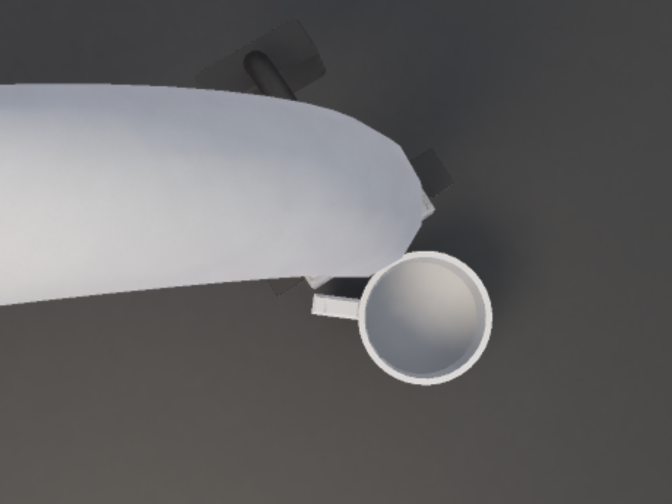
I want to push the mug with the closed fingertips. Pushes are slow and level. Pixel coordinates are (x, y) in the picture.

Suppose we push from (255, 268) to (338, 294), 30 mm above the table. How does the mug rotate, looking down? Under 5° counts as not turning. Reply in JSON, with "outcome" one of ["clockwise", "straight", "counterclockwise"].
{"outcome": "straight"}

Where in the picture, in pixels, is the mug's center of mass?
(413, 316)
